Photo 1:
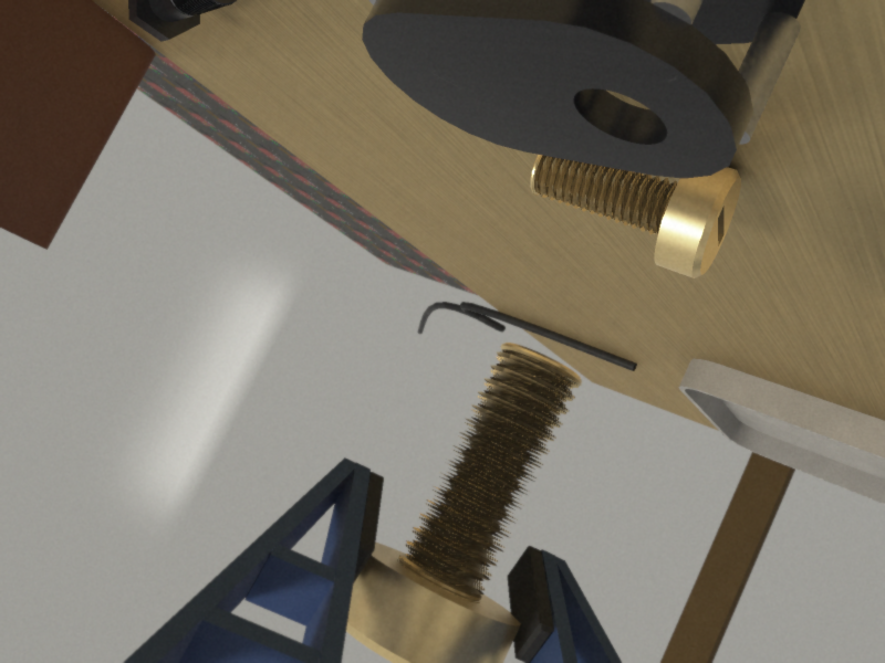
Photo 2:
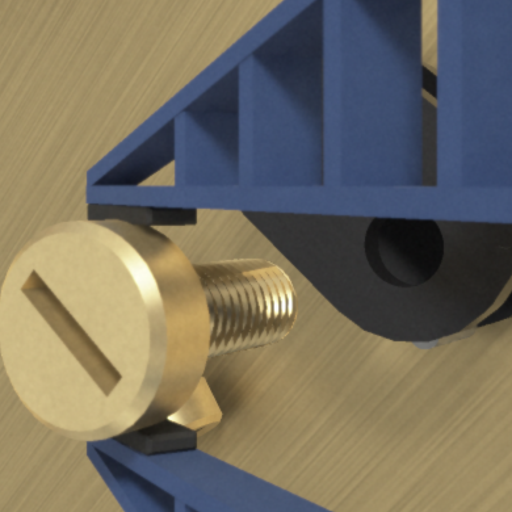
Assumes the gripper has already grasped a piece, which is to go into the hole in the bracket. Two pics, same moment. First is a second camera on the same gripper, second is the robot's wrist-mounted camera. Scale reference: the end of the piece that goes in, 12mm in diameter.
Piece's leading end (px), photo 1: [542, 361]
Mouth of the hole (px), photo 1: [619, 117]
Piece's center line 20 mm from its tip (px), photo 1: [476, 501]
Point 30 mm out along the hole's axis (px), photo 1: [518, 328]
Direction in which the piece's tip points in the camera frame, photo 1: [0.44, -0.89, 0.15]
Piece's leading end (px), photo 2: [260, 301]
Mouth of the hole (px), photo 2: [403, 246]
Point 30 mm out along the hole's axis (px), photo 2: [308, 255]
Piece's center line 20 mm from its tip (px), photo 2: [177, 314]
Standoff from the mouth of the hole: 31.4 mm
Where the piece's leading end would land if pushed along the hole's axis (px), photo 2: [363, 285]
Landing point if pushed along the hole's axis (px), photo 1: [640, 153]

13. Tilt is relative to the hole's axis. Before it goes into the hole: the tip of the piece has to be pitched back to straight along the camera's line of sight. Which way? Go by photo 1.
Toward the lens

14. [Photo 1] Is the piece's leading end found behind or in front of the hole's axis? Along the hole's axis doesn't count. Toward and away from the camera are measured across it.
Behind

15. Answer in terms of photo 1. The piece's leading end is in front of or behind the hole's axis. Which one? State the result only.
Behind
